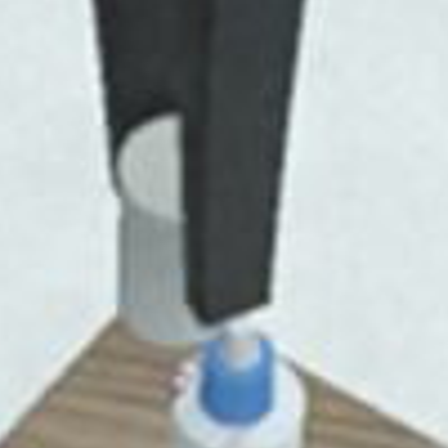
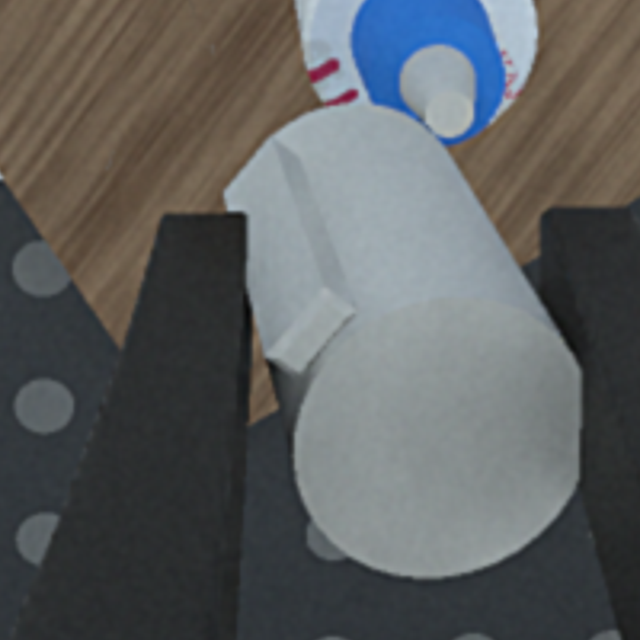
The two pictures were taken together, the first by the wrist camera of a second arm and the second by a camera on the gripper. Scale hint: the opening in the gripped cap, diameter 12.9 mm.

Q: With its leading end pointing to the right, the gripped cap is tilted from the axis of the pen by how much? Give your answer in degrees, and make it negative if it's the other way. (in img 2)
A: -6
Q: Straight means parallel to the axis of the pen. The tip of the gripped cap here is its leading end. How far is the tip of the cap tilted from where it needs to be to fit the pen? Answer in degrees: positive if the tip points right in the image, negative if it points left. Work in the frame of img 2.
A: -6°
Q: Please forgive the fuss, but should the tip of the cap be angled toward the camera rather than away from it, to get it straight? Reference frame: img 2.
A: No
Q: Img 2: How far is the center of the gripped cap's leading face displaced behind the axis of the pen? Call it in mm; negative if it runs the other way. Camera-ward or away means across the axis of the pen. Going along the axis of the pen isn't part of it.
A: 5
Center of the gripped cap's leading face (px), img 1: (174, 298)
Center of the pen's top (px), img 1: (240, 324)
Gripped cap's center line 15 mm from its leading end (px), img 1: (179, 236)
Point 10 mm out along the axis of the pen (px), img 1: (243, 279)
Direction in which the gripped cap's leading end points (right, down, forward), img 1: [0.02, 0.57, 0.82]
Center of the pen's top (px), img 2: (449, 114)
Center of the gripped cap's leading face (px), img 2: (348, 212)
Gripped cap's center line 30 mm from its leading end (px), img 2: (444, 437)
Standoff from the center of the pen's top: 1 mm
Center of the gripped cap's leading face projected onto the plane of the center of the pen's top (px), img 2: (347, 206)
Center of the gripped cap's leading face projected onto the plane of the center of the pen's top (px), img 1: (174, 302)
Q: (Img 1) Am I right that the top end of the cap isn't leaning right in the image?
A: No
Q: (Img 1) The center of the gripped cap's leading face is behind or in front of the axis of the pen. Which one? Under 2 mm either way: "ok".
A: Behind
